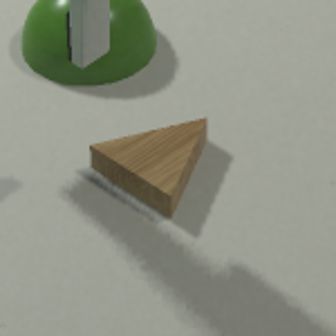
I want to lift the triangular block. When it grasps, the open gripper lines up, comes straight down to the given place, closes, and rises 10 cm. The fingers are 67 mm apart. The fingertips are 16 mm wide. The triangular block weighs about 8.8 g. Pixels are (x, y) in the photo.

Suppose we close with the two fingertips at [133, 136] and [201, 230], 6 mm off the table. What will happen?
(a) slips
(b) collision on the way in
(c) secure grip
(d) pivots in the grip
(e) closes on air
c
